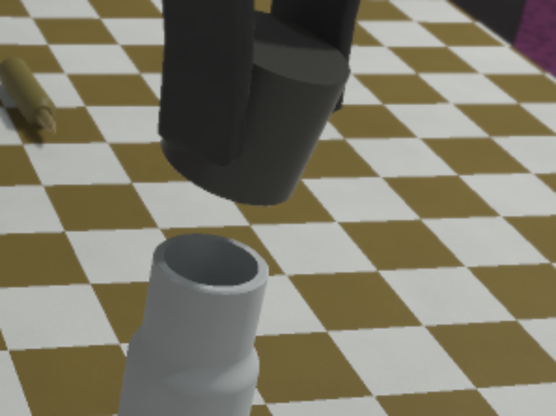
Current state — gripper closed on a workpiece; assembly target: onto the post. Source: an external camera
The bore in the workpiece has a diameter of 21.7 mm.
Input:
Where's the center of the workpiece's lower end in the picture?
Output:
(226, 165)
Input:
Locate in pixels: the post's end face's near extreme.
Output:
(206, 289)
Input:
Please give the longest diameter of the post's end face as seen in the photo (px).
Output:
112 px
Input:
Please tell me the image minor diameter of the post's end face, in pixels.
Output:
55 px
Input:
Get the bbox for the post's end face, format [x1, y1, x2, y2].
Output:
[155, 233, 266, 290]
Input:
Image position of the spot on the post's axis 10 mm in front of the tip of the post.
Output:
(220, 211)
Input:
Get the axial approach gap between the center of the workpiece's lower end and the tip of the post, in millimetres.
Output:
13.8 mm
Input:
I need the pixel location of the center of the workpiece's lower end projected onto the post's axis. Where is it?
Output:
(224, 191)
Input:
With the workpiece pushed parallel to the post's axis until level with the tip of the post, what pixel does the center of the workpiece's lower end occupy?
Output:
(214, 233)
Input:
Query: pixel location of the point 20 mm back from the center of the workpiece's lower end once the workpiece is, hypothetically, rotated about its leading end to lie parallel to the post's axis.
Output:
(246, 58)
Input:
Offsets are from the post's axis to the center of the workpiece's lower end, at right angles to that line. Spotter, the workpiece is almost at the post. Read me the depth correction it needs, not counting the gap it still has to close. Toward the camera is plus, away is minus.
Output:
+10.4 mm
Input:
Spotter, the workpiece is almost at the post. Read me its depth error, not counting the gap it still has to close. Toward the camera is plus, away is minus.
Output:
-10.4 mm
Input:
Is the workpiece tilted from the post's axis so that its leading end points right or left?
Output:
left
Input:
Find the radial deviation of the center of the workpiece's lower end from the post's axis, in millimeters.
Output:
10.4 mm
